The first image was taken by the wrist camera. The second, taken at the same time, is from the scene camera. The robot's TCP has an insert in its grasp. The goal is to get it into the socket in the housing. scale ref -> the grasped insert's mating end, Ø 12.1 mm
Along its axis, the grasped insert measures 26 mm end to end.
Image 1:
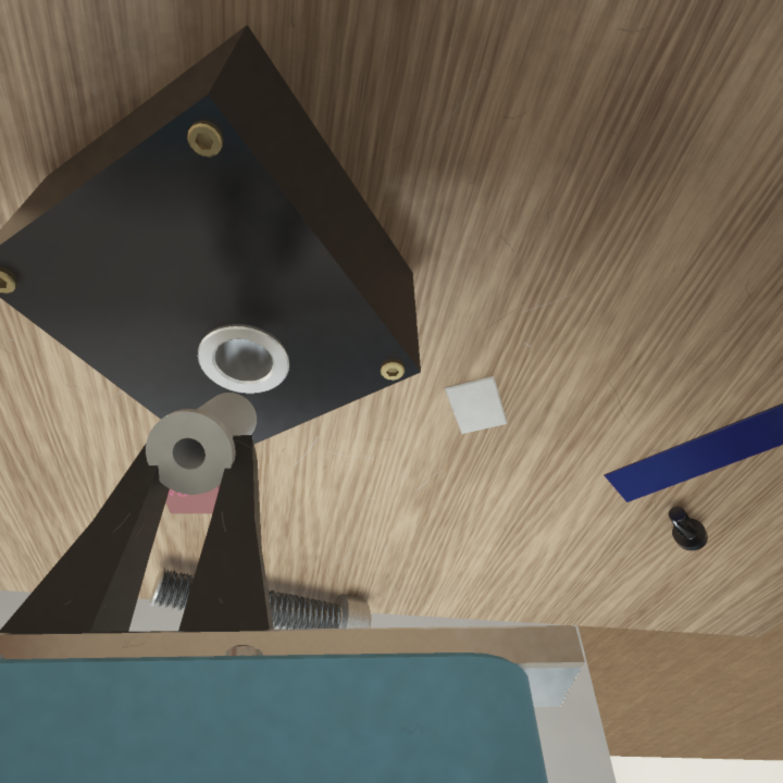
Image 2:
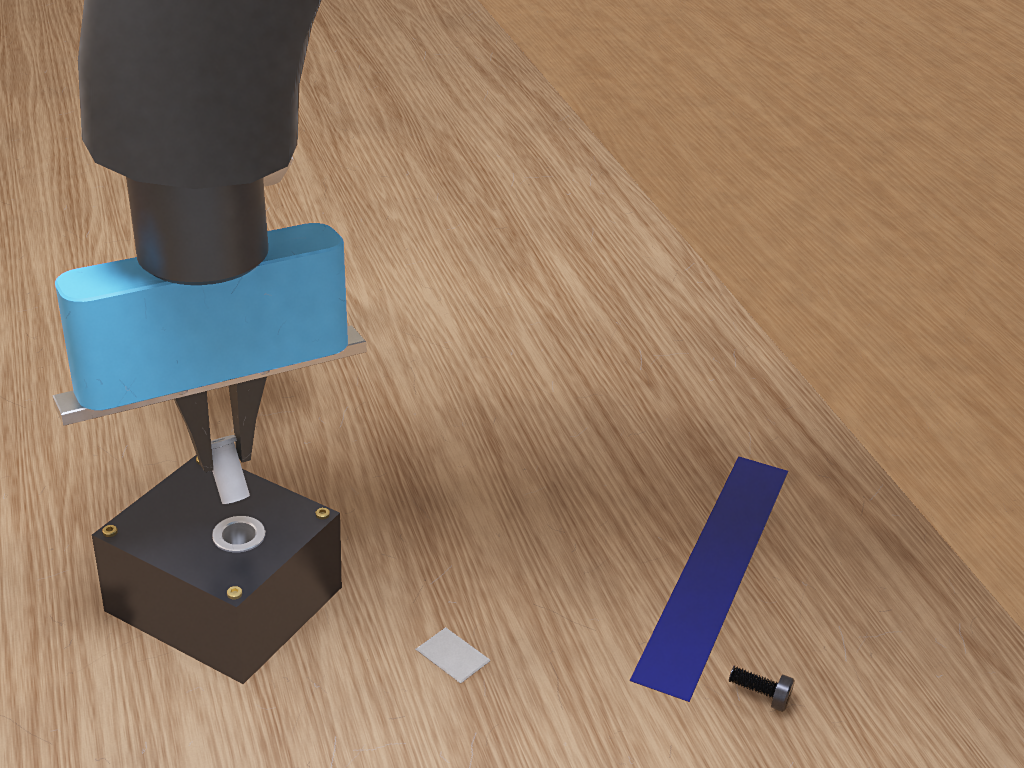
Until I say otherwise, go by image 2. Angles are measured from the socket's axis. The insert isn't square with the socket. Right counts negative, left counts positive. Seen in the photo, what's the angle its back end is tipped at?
11.7°
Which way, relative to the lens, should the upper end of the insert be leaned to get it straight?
Toward the lens
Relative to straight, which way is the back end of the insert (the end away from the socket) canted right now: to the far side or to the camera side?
Far side
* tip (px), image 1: (230, 418)
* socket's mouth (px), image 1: (243, 362)
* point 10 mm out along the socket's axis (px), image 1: (237, 390)
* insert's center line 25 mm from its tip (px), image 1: (191, 451)
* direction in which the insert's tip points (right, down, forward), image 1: [0.03, -0.21, 0.98]
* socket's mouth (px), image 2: (238, 532)
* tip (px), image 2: (236, 499)
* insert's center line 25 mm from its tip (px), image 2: (219, 443)
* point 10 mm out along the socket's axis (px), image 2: (237, 515)
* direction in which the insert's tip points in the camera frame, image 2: [0.26, 0.96, 0.12]
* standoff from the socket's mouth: 1.88 cm
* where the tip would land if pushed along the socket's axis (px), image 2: (238, 532)
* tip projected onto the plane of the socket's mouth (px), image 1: (243, 362)
